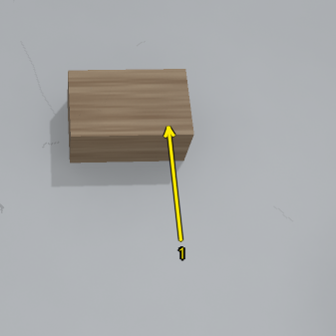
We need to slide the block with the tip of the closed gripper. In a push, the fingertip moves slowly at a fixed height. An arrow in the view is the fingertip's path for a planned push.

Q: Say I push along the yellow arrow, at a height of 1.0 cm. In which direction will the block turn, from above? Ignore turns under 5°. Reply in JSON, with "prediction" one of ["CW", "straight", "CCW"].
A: {"prediction": "CCW"}
